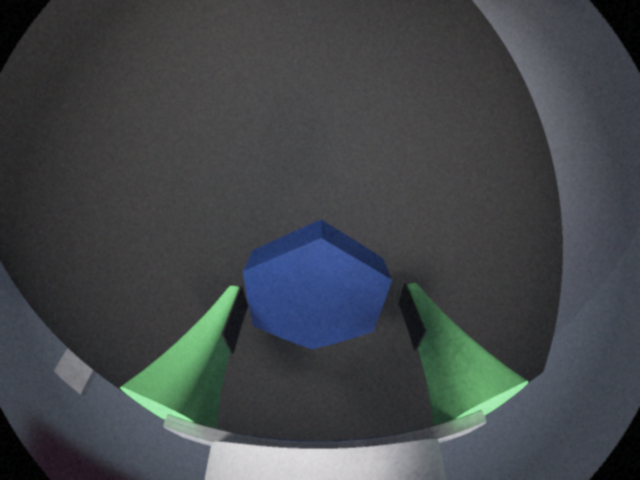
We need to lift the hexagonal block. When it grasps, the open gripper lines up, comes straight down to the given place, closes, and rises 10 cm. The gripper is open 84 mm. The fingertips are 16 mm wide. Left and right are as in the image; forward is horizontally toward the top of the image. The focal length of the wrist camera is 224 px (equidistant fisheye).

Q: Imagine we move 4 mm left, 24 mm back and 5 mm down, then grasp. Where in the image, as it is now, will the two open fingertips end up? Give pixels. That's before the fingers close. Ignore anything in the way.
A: [248, 317] and [383, 315]

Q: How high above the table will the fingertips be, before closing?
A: 9 mm

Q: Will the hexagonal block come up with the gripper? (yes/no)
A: yes
